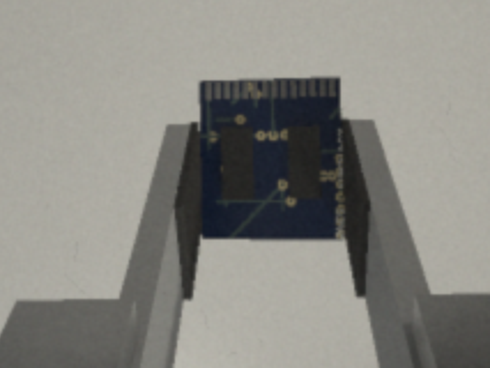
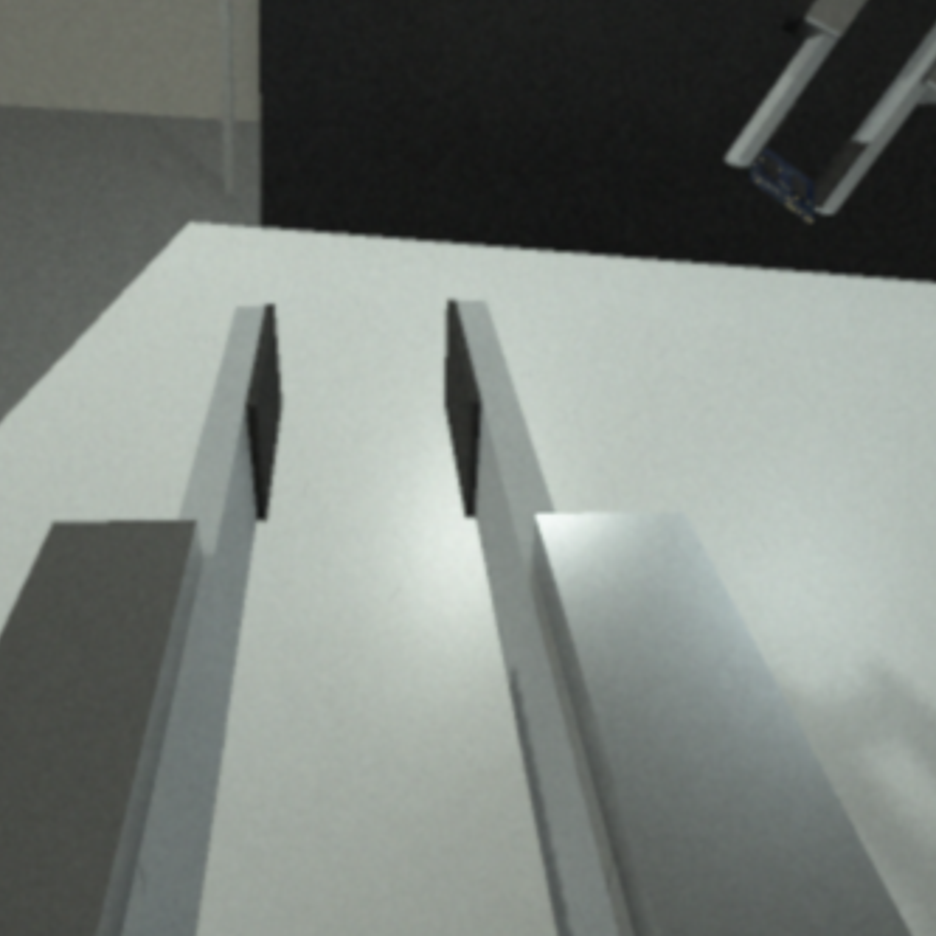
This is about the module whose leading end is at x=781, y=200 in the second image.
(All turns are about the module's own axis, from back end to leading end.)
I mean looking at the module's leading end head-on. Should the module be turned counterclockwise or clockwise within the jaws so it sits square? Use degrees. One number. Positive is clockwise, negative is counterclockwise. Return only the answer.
-7

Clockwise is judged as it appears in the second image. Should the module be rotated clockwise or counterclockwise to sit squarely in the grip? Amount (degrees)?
counterclockwise, 7°

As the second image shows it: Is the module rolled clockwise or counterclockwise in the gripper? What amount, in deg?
clockwise, 7°
